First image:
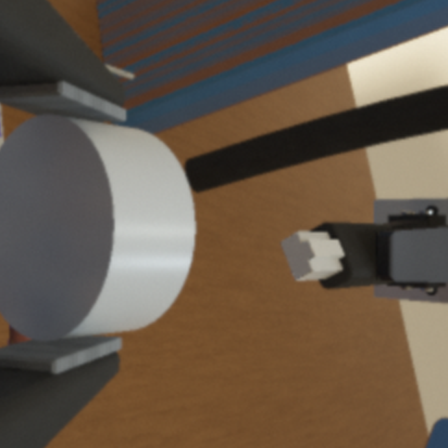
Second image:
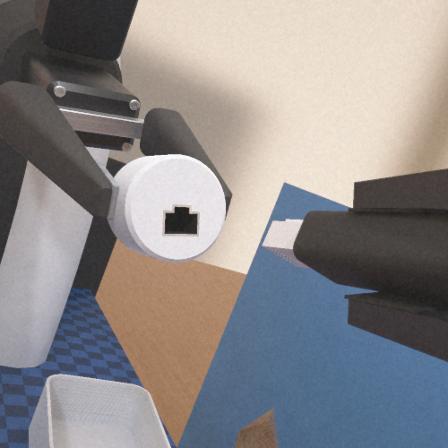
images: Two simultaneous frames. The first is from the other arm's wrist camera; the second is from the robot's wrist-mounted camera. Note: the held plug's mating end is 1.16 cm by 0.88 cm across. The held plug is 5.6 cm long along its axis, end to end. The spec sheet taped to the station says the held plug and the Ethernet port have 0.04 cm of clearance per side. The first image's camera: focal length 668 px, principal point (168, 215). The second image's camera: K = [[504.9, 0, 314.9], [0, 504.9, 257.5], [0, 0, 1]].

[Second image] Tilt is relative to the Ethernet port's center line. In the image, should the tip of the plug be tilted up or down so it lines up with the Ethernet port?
up
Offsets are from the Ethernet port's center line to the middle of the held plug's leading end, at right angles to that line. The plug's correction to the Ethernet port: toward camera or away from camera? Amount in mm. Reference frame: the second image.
Away from camera, 6.6 mm.
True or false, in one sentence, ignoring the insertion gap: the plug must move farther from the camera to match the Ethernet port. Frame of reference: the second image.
True, it must move farther from the camera.
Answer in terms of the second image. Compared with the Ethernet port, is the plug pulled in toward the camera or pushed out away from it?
Pulled in
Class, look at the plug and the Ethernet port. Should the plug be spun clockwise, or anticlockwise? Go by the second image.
anticlockwise
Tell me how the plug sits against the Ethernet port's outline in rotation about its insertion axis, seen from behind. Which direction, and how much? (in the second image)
Clockwise, 26 degrees
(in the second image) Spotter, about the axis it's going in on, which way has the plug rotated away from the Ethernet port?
Clockwise
